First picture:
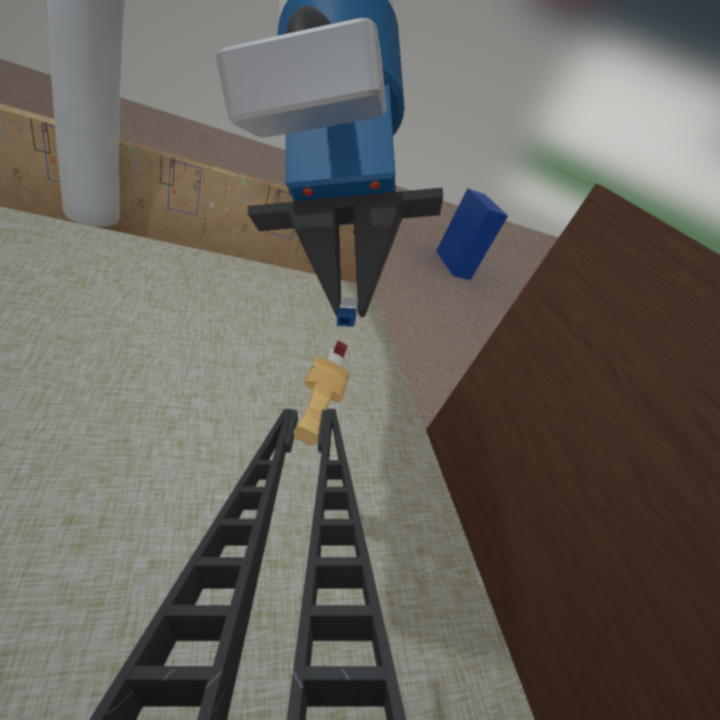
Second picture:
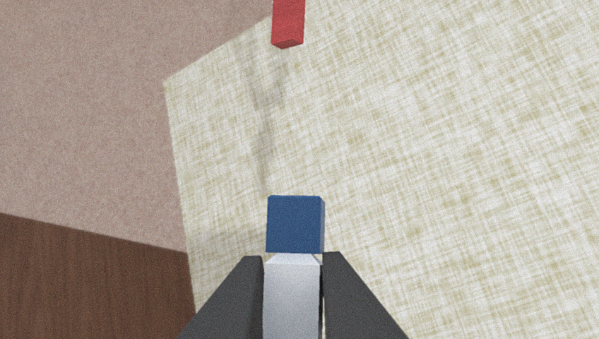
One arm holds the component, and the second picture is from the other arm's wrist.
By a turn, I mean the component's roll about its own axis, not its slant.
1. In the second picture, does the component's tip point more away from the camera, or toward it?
toward
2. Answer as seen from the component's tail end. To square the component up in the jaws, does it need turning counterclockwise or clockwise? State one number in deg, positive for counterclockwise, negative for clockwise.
29
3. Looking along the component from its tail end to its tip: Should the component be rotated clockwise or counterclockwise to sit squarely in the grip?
counterclockwise
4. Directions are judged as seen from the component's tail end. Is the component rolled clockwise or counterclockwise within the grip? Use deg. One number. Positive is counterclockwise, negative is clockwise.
-29
